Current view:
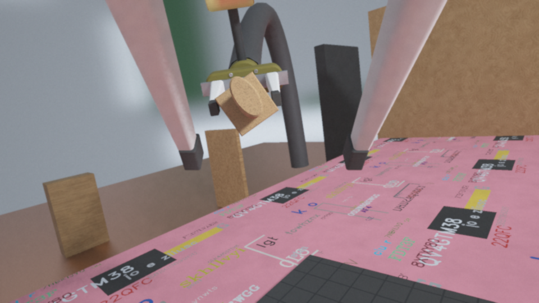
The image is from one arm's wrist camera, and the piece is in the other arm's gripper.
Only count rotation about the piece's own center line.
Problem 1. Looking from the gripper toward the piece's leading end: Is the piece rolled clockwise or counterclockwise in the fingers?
Clockwise
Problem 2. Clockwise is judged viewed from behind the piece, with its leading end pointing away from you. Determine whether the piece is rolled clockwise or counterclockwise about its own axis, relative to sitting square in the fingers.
Clockwise
